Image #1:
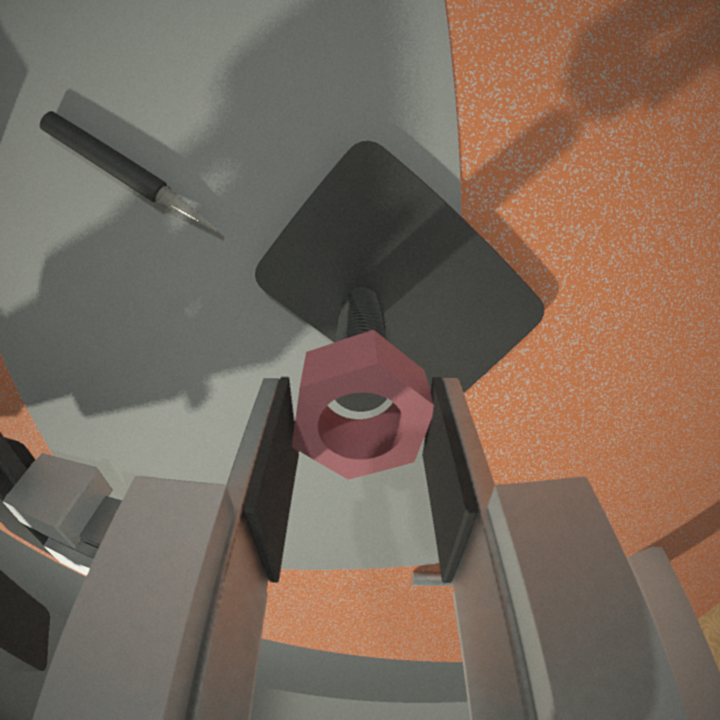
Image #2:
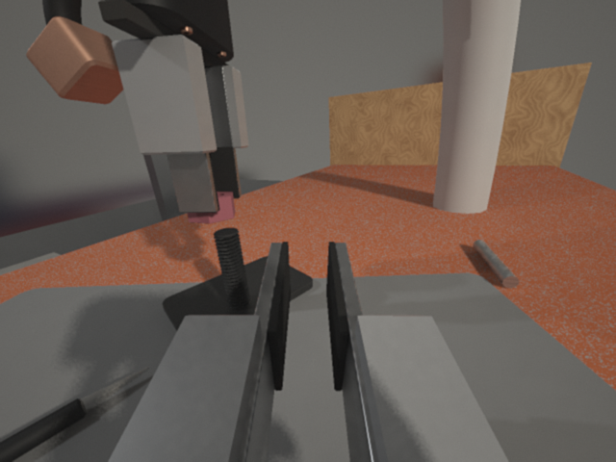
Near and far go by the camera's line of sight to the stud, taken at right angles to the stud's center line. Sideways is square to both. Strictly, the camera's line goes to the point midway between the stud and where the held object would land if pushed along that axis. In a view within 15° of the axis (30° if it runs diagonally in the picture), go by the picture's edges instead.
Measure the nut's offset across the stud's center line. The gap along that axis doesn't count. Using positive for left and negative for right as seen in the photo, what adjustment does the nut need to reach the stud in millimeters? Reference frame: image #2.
-5.5 mm
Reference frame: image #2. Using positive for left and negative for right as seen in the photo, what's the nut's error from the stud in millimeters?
+5.5 mm
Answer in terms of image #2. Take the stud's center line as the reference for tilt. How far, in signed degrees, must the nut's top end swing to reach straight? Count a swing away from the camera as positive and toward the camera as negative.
-2°
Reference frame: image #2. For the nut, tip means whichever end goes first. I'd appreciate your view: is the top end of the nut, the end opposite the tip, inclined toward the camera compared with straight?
No
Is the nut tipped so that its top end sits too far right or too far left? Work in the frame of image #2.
right
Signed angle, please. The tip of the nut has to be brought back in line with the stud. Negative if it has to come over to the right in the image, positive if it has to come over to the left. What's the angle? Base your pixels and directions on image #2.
-2°
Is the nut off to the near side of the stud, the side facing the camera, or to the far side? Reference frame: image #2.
far
